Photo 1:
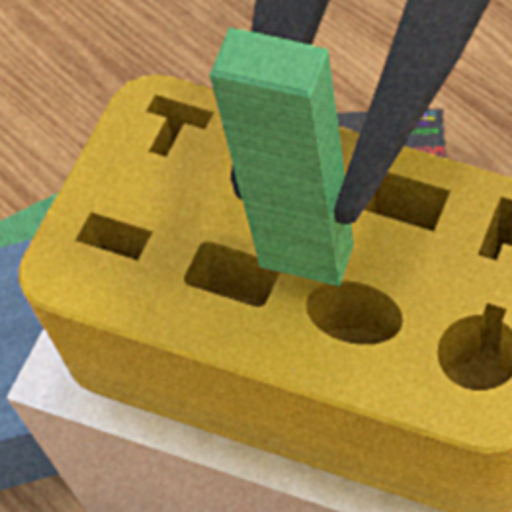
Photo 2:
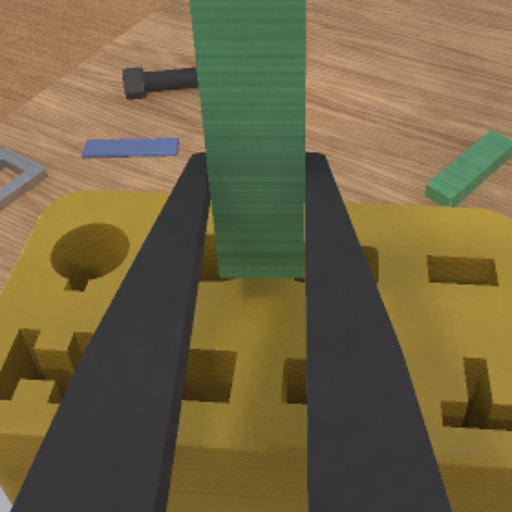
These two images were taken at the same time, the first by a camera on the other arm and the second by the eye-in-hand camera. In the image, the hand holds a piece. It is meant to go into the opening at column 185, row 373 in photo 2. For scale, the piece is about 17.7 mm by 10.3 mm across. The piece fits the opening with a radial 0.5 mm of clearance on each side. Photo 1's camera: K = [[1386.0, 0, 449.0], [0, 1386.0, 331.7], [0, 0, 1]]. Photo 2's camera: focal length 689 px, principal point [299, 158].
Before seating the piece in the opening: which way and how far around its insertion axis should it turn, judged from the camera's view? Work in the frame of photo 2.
clockwise 4°
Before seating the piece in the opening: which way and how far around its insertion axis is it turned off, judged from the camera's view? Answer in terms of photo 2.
counterclockwise 4°
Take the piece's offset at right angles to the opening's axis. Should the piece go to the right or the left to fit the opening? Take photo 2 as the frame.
It should go to the left.
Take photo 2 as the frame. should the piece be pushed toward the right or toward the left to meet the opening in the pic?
toward the left
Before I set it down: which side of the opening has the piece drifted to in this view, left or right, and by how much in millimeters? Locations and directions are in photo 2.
Right, 18.0 millimeters
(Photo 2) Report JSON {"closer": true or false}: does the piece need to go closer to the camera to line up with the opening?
{"closer": true}
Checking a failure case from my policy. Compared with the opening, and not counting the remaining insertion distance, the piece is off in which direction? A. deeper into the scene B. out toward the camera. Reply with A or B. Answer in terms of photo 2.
A
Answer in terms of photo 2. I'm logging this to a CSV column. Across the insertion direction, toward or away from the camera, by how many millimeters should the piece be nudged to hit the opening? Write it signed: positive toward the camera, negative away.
20.3
